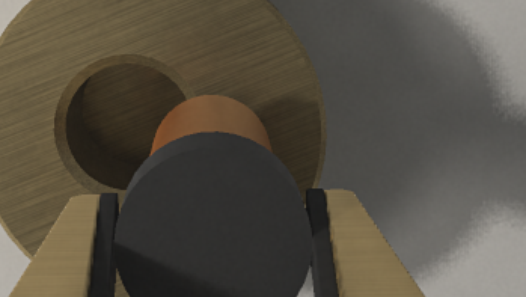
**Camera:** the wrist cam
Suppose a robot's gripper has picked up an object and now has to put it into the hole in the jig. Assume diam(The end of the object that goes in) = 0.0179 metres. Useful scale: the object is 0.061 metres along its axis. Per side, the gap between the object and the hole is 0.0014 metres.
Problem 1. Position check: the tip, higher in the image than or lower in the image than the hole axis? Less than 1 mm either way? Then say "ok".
lower
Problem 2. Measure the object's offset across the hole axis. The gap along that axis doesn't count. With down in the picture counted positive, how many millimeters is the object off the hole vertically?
2.2 mm
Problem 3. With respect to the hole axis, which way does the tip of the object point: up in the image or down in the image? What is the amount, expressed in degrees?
0°
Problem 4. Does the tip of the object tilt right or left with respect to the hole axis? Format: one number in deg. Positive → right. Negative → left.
-1
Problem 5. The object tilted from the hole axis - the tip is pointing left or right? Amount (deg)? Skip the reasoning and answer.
left, 1°
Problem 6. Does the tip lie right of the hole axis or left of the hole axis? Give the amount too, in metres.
right, 0.0134 m
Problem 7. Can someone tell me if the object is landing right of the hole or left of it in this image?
It's landing right of it.
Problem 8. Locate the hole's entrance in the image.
(128, 128)
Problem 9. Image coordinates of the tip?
(211, 152)
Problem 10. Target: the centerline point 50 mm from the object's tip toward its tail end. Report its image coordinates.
(212, 222)
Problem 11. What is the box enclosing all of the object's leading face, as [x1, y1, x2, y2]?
[158, 100, 263, 203]
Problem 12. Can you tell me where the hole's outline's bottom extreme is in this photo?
(129, 192)
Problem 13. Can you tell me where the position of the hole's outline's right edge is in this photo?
(193, 128)
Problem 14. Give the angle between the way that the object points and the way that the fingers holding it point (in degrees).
23°
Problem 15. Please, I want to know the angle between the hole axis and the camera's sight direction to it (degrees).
9°
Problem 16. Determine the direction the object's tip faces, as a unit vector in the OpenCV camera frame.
[-0.01, -0.14, 0.99]
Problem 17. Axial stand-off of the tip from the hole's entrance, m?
Unclear when looking along the axis: about 0.0000 to 0.0180 m. A side view would help.
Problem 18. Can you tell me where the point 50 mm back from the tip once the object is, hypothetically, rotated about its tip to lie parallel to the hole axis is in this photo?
(206, 219)
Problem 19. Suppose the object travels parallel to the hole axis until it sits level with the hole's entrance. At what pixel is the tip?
(212, 142)
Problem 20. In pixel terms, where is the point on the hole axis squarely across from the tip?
(123, 138)
